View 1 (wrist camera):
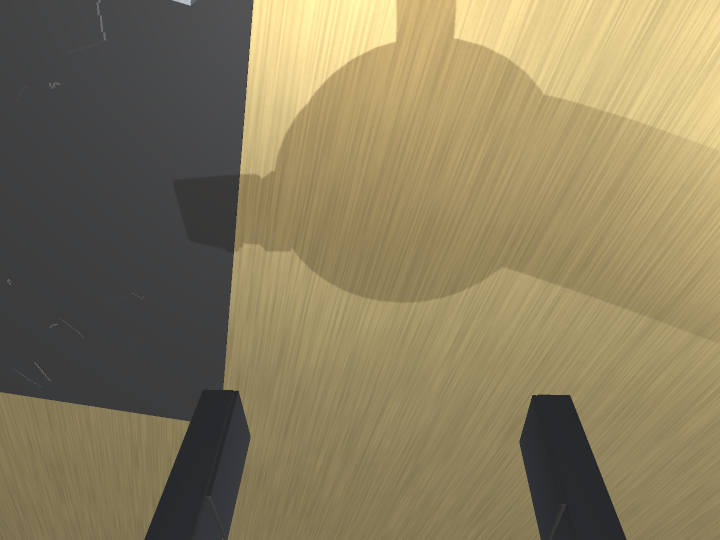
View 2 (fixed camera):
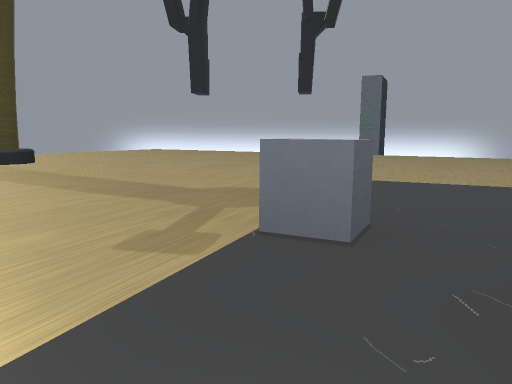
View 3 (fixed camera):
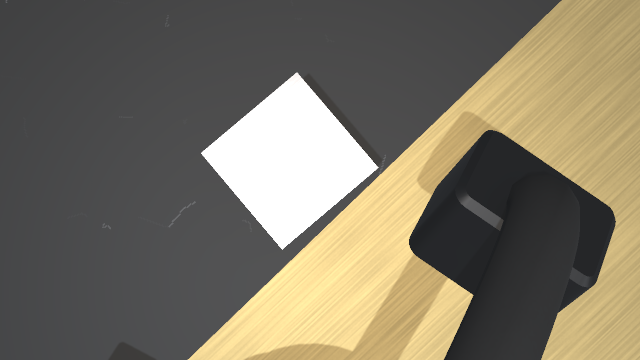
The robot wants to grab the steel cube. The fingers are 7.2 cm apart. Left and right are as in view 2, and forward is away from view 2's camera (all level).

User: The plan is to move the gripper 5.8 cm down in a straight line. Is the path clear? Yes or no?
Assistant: Yes
